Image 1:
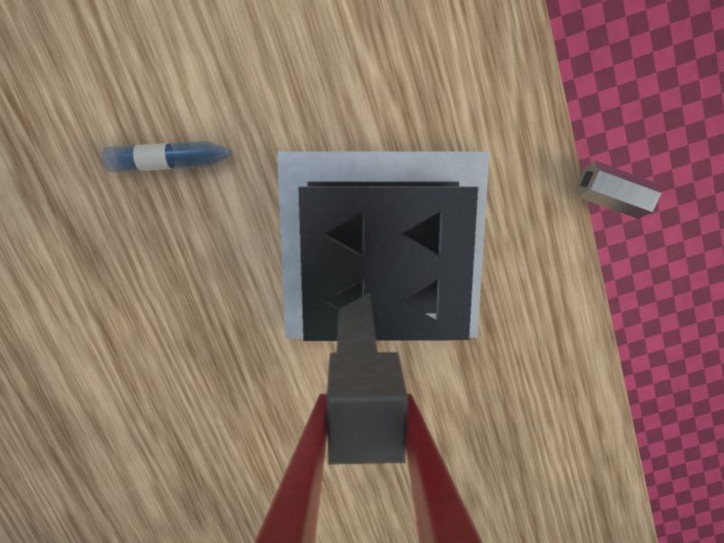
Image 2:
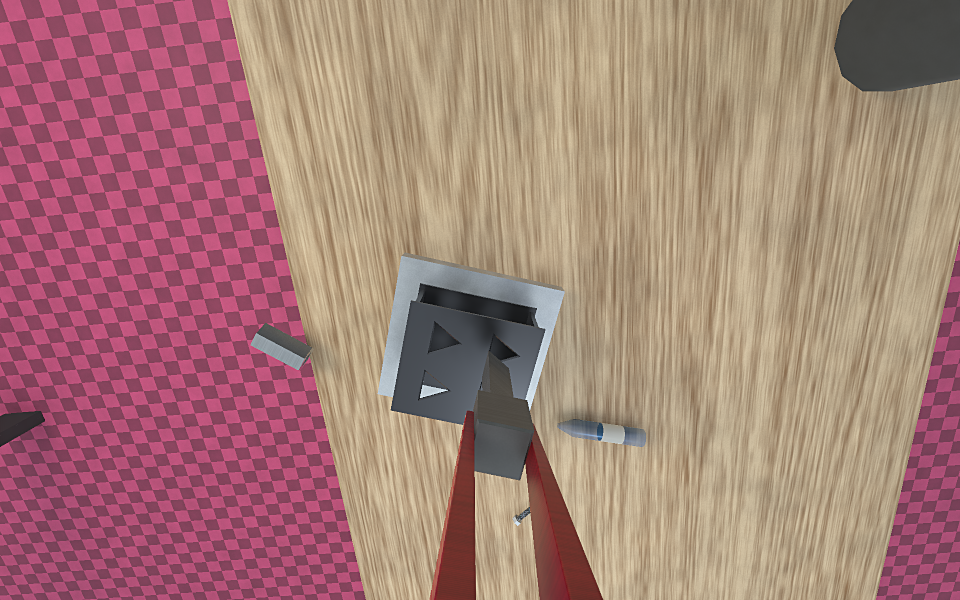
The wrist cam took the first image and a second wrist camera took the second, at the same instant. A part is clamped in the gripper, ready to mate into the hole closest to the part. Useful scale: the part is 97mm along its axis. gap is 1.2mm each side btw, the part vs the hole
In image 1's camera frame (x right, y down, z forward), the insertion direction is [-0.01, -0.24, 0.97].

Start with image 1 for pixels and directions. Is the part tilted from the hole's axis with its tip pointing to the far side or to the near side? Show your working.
Tip at [359, 309]
50 mm back along its center line: [362, 358]
If it were straight, that would be at [360, 350]
The difference has a component of 7.7 px to the far side
At about 2.36 px/mm, that's 7.7 / 2.36 = 3.3 mm
Its tail end leans asin(3.3 / 50) = 4° that way, so its tip points to the near side
So: near side
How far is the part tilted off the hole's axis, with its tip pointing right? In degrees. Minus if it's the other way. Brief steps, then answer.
Tip at [359, 309]
50 mm back along its center line: [362, 358]
If it were straight, that would be at [360, 350]
The difference has a component of 2.4 px right
At about 2.54 px/mm, that's 2.4 / 2.54 = 0.9 mm
Its tail end leans asin(0.9 / 50) = 1° that way, so its tip points left
So: -1
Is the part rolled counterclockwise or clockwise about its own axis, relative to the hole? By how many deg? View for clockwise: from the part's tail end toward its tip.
0°
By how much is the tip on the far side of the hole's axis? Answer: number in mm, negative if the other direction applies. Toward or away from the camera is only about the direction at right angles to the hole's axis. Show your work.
Image 1: tip at [359, 309], hole at [350, 301]
Image 2: tip at [493, 364], hole at [499, 352]
Let g be the gap along the axis, d the offset away from image 1's camera, and s the offset to the right in image 1
s ≈ 4.6 mm
In image 1 it looks 3.7 mm out along the axis: 0.3 g + 0.95 d - 0.03 s = 3.7
In image 2 it looks 7.4 mm out along the axis: 0.4 g - 0.86 d - 0.31 s = 7.4
Solving: g = 18.3 mm, d = -1.7 mm
So: -1.7
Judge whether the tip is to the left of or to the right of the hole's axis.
right
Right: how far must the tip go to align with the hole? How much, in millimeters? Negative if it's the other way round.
-4.6
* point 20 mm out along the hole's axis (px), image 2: [501, 365]
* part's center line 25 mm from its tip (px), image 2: [494, 380]
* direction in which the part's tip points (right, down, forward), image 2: [0.01, -0.23, 0.97]
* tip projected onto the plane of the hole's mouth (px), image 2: [492, 353]
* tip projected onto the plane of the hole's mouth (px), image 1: [359, 298]
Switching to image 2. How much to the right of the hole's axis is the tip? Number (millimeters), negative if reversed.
-4.9
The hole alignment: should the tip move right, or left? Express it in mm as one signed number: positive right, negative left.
4.9
